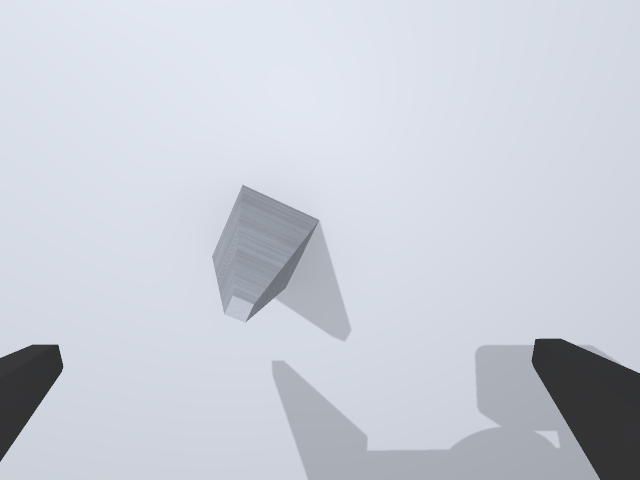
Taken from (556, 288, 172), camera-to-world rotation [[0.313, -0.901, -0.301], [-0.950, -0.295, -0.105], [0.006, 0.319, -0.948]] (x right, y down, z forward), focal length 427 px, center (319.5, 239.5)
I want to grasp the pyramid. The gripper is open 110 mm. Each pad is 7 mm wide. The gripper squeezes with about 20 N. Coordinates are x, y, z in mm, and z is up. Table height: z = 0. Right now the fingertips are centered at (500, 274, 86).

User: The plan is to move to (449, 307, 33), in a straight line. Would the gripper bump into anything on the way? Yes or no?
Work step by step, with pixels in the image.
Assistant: Path of the gripper's tip: (297, 353) to (180, 362)
Height above the table: 86 mm to 33 mm
Nothing is in the way.
Answer: No

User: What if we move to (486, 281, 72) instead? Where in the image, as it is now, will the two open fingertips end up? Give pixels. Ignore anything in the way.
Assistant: (58, 363) and (462, 358)

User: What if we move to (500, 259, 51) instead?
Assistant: (173, 304) and (524, 300)
